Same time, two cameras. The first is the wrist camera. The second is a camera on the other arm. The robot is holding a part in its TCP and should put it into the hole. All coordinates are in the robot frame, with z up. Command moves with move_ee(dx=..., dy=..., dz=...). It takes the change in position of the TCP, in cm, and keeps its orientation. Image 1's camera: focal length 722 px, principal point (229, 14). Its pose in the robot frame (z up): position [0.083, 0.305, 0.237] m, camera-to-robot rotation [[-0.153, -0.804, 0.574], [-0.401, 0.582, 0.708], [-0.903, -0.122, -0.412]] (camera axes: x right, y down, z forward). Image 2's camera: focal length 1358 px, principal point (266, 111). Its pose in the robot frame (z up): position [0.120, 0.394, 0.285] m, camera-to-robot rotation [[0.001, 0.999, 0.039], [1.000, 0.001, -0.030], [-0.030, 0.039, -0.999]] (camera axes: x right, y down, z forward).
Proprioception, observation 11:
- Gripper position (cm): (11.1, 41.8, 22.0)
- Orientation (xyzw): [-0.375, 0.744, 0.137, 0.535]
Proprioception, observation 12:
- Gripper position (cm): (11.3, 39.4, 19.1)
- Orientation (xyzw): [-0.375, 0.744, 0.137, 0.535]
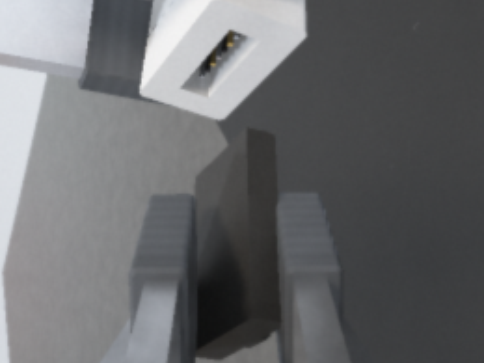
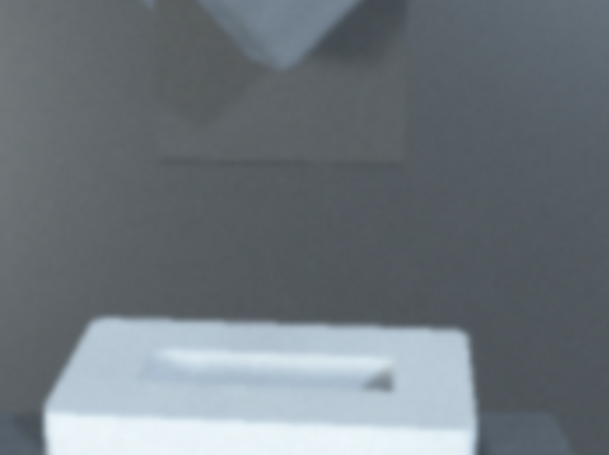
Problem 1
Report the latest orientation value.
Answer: [-0.375, 0.744, 0.137, 0.535]
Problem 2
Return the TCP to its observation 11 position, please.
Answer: move_ee(dx=-0.2, dy=2.4, dz=2.9)
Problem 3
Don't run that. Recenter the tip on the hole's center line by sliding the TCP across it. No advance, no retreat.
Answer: move_ee(dx=0.1, dy=-0.1, dz=0.4)
